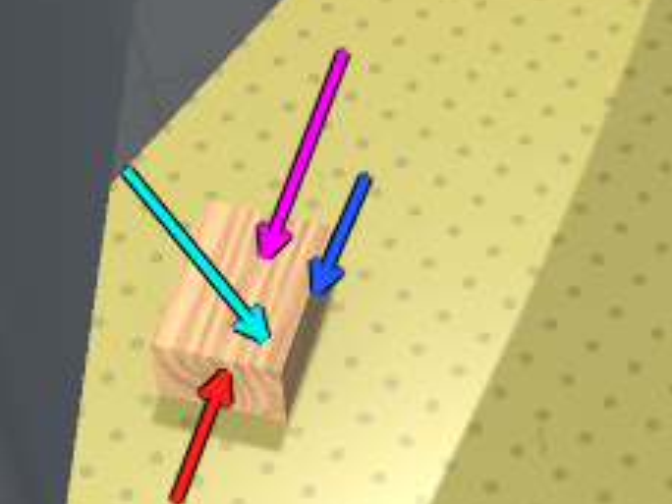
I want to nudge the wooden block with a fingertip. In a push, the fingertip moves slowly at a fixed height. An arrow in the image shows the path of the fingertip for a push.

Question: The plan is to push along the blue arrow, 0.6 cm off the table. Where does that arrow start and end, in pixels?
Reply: From [365, 178] to [317, 288]

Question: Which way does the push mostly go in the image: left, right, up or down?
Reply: down

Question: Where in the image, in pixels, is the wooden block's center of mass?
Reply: [246, 309]

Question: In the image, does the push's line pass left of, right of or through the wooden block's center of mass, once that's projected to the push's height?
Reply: Right of it

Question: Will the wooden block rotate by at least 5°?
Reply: Yes
